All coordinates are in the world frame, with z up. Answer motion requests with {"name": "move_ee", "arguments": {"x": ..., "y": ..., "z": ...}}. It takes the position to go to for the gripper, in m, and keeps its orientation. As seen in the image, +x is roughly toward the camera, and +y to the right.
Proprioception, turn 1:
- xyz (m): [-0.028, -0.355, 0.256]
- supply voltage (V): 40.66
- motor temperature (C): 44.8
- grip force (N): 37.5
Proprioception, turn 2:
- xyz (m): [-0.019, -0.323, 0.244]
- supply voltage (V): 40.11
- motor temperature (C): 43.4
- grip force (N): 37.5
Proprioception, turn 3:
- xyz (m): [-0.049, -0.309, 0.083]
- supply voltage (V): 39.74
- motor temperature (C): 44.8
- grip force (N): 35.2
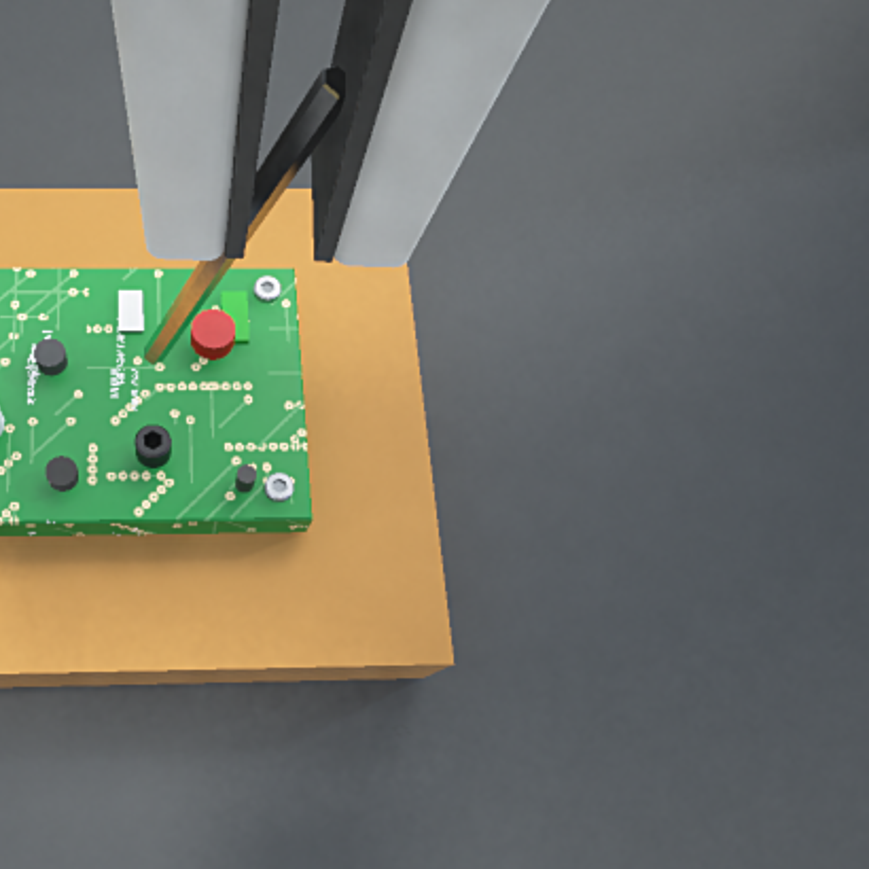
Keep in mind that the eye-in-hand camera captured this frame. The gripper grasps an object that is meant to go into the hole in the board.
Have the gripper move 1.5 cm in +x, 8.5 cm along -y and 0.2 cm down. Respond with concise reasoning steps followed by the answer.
Now at [-0.049, -0.309, 0.083]
Move by [0.015, -0.085, -0.002]
x: -0.049 + 0.015 = -0.034
y: -0.309 - 0.085 = -0.394
z: 0.083 - 0.002 = 0.081
Answer: {"name": "move_ee", "arguments": {"x": -0.034, "y": -0.394, "z": 0.081}}

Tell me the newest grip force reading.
35.2 N

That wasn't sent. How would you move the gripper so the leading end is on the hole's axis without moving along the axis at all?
{"name": "move_ee", "arguments": {"x": -0.047, "y": -0.309, "z": 0.083}}
